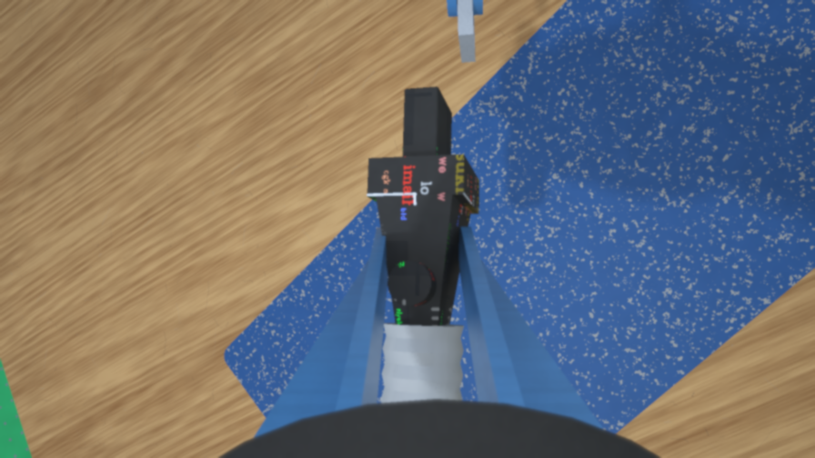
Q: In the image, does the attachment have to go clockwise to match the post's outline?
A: Yes.
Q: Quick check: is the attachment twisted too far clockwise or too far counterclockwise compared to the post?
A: counterclockwise
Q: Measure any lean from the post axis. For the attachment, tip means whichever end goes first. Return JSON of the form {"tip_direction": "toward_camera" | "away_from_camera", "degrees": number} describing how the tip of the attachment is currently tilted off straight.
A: {"tip_direction": "toward_camera", "degrees": 3.1}
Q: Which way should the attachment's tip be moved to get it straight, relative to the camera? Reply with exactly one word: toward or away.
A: away
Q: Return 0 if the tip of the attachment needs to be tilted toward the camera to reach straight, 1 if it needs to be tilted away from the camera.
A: 1
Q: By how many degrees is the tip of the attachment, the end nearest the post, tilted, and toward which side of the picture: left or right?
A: 2.4° to the right
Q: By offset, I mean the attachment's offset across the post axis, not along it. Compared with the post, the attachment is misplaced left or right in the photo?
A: Left
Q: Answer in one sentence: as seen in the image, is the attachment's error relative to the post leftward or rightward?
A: Its error is leftward.
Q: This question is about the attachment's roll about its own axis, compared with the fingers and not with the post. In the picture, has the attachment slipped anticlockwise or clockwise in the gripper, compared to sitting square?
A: anticlockwise
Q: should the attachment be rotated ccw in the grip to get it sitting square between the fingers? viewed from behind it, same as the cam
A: no
